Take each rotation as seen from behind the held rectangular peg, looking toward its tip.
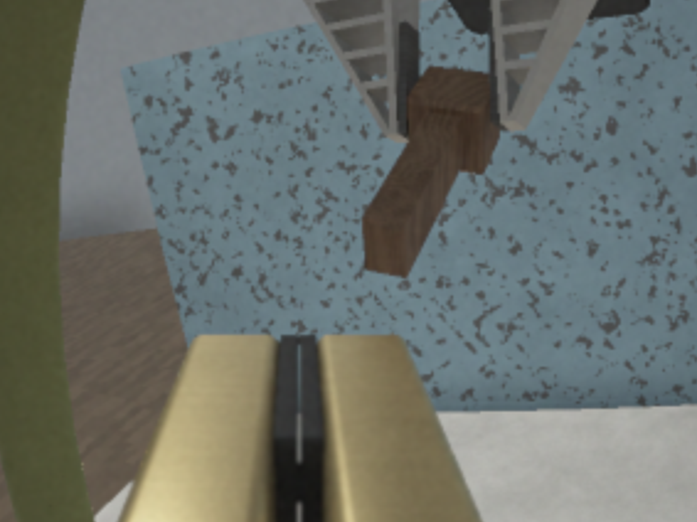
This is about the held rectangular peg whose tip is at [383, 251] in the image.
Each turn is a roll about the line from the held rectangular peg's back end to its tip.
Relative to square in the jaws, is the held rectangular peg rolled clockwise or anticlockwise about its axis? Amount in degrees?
anticlockwise, 16°
